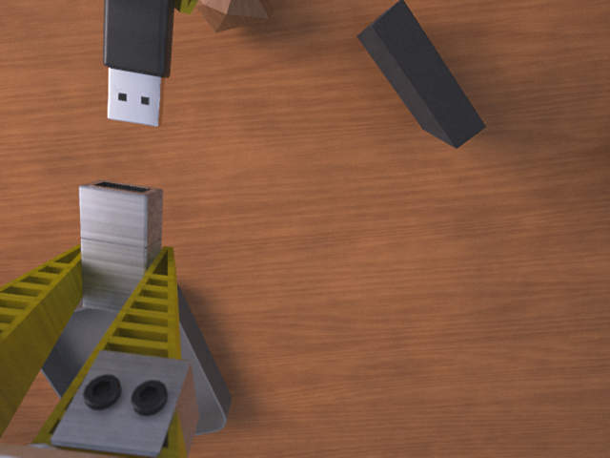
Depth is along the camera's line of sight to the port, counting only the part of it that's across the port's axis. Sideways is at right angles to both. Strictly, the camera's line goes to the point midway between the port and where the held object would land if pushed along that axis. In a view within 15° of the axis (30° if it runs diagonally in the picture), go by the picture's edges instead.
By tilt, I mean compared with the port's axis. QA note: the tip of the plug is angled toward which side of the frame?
Left
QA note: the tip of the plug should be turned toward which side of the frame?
Right
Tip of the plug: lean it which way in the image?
Right
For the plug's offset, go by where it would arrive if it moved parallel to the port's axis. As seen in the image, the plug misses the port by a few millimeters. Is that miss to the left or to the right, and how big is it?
To the right, 2.9 mm
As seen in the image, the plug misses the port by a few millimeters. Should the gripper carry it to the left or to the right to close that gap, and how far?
To the left, 2.9 mm
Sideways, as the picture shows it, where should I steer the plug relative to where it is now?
Further left
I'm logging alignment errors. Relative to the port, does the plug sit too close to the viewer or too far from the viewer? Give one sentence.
It sits too far from the viewer.
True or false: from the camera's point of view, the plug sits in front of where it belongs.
False
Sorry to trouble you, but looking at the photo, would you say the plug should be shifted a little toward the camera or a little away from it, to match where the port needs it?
toward
